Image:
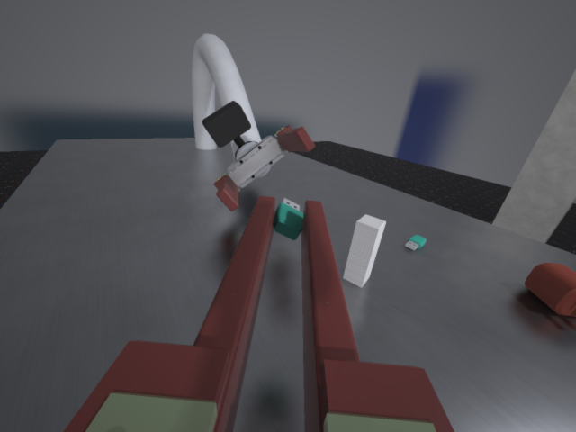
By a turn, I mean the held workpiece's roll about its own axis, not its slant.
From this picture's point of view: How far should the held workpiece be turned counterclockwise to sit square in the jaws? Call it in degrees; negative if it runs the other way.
24
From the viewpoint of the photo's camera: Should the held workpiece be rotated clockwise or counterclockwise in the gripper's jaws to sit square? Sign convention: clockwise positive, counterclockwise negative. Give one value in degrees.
-24
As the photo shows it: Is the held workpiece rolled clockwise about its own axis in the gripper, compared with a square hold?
Yes
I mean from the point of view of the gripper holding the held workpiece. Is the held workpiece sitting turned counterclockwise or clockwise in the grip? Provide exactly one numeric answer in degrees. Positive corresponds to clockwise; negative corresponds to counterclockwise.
24
